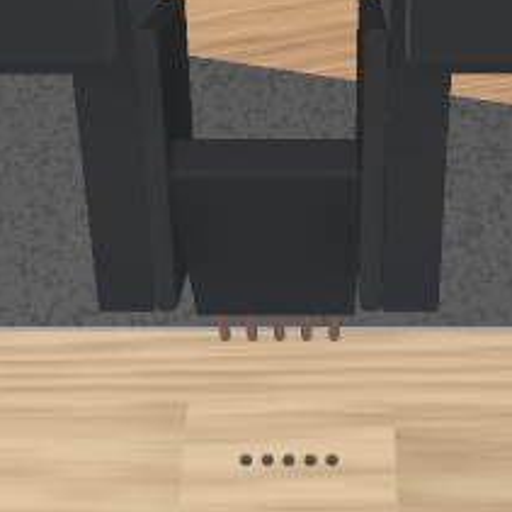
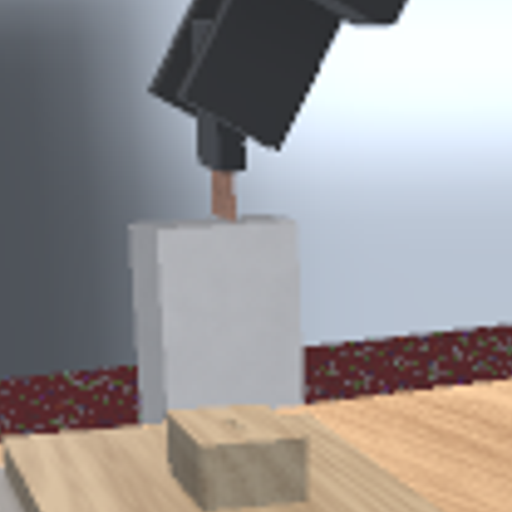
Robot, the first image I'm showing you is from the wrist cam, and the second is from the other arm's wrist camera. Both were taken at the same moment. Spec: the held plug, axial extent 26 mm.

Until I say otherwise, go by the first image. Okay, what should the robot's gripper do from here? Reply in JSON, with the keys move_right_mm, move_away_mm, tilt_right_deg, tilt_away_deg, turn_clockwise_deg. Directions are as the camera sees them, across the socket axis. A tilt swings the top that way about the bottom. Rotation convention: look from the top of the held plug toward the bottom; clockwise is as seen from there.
{"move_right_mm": 0.0, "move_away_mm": 0.0, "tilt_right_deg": 0, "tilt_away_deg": 0, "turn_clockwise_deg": 0}
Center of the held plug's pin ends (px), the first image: (279, 336)
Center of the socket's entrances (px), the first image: (289, 459)
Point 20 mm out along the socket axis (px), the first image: (283, 380)
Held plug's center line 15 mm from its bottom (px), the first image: (272, 244)
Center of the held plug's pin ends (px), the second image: (224, 217)
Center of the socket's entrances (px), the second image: (233, 423)
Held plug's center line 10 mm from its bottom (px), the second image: (220, 142)
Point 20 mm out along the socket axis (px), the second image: (227, 282)
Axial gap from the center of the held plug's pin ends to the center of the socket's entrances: 28.9 mm
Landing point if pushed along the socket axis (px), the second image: (233, 423)
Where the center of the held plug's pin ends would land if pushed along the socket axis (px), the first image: (289, 459)
